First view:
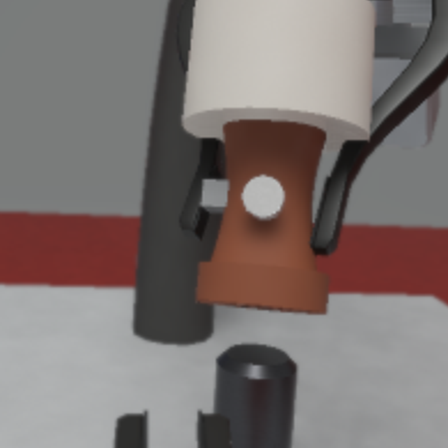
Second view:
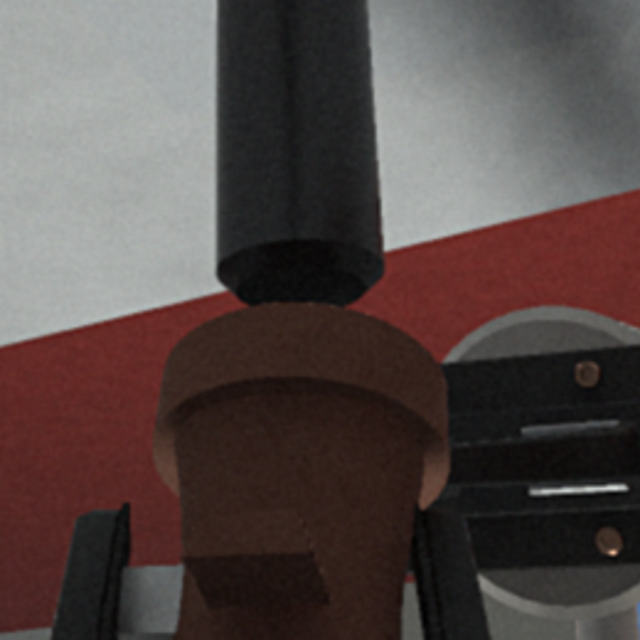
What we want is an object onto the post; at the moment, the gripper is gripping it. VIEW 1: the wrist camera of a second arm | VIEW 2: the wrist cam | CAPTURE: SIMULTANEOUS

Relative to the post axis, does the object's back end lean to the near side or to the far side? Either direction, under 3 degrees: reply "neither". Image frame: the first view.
Far side
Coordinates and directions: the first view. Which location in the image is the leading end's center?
(260, 308)
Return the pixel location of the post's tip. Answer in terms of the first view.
(257, 354)
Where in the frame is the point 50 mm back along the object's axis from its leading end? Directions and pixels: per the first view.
(278, 80)
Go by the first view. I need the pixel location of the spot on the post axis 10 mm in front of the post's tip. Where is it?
(260, 307)
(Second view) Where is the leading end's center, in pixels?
(303, 388)
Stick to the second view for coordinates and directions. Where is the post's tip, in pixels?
(300, 291)
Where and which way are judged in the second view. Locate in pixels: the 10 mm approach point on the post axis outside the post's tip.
(304, 389)
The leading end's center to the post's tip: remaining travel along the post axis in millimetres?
9.9 mm
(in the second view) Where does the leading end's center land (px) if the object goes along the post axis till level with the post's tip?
(300, 291)
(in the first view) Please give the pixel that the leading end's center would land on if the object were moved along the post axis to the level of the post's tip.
(257, 354)
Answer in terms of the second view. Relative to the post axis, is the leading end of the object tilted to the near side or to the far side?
Far side
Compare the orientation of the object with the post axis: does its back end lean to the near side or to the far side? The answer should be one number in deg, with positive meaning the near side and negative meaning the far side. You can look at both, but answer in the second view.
17
